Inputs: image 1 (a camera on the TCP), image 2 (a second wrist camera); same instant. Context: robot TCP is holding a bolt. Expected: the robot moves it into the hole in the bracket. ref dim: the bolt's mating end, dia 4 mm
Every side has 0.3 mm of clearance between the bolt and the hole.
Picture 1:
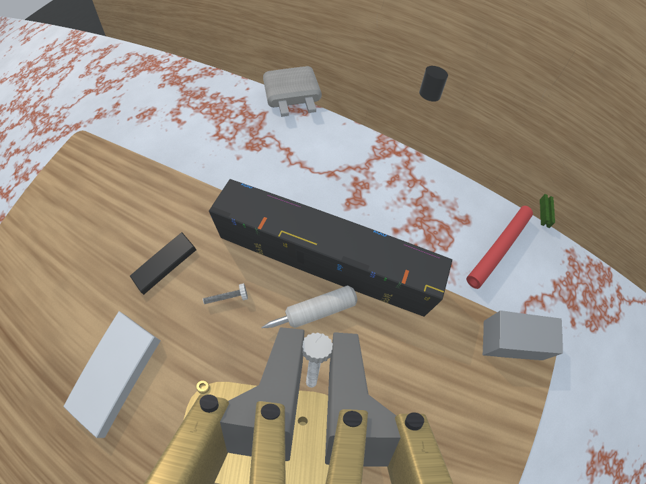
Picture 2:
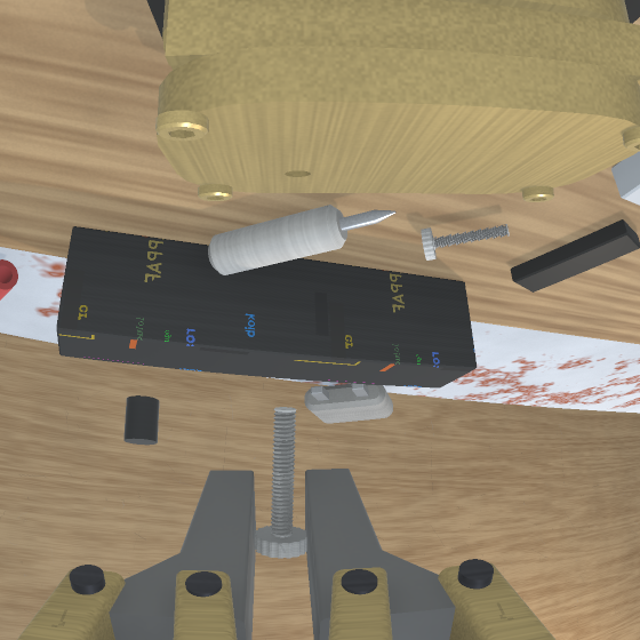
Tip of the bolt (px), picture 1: (311, 382)
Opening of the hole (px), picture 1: (302, 420)
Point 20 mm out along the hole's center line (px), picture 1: (303, 404)
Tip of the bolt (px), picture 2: (285, 408)
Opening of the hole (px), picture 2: (297, 173)
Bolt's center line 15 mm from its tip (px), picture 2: (282, 491)
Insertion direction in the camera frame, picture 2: [-0.01, -1.00, 0.10]
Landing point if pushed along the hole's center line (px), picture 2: (282, 174)
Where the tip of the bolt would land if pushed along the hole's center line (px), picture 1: (308, 420)
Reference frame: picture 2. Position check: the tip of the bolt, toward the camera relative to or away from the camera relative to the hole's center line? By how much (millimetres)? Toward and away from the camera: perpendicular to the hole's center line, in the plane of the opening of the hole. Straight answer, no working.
0 mm
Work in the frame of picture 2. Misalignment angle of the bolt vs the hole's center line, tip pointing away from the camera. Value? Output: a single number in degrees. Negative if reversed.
0
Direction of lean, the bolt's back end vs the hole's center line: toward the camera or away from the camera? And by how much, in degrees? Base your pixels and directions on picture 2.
0°
